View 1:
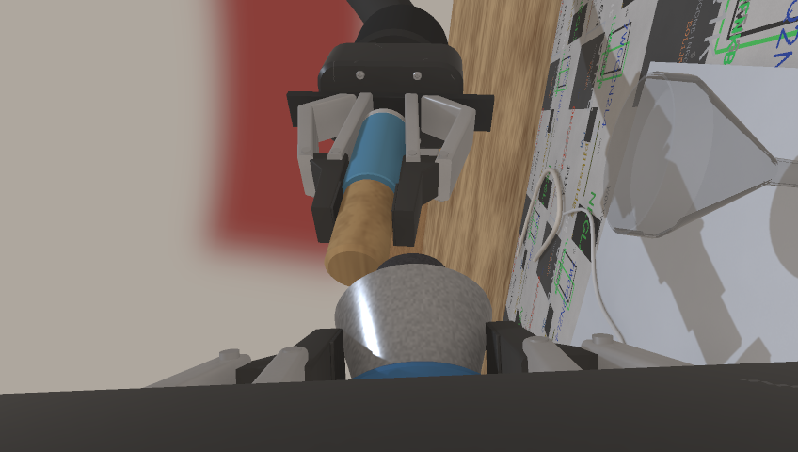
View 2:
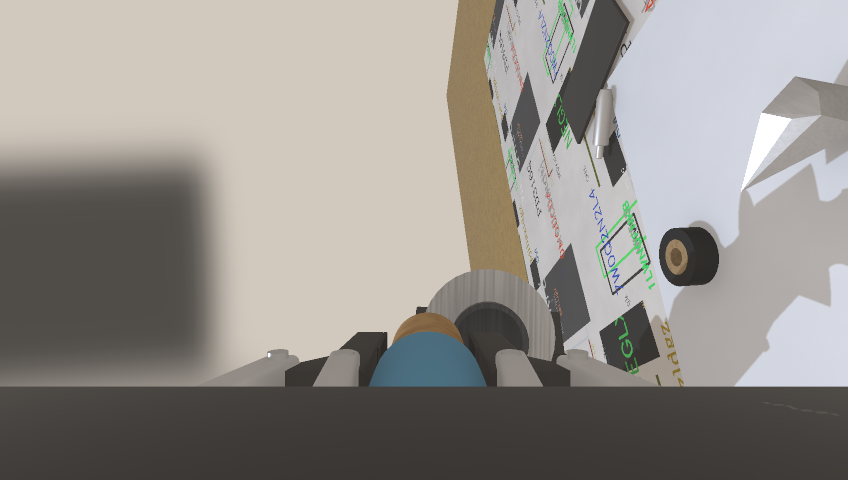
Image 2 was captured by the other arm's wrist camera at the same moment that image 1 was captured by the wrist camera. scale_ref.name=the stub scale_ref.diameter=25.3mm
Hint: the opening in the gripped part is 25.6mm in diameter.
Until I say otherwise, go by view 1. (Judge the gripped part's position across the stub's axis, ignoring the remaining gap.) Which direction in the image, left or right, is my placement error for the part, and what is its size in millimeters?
Right, 22.6 mm

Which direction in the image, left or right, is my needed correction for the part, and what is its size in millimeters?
Left, 22.6 mm

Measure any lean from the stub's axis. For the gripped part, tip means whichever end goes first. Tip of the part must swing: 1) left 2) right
2

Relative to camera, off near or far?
Near

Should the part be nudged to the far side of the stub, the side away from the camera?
Yes

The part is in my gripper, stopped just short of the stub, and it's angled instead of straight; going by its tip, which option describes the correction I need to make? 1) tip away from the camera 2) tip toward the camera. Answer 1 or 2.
2

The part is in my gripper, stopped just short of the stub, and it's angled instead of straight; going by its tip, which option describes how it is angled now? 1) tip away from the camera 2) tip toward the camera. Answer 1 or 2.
1
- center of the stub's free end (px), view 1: (354, 270)
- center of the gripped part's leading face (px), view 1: (411, 281)
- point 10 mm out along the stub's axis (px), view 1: (350, 289)
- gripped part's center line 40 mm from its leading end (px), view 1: (415, 372)
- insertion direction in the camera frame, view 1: [0.08, -0.66, 0.74]
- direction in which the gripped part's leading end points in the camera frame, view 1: [-0.02, -0.61, 0.79]
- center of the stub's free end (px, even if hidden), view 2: (427, 346)
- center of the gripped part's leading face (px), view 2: (489, 342)
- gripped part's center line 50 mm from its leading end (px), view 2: (485, 327)
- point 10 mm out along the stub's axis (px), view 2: (427, 340)
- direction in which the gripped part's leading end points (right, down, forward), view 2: [-0.10, -0.07, -0.99]
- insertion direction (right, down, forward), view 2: [0.00, 0.00, -1.00]
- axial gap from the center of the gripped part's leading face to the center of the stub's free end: 3.9 mm
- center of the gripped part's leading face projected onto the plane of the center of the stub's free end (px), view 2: (490, 345)
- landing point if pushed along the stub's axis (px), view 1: (412, 273)

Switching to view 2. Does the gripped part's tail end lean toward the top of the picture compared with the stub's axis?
no

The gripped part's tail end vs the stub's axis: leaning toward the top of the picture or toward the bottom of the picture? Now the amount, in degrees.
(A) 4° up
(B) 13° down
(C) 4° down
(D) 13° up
C
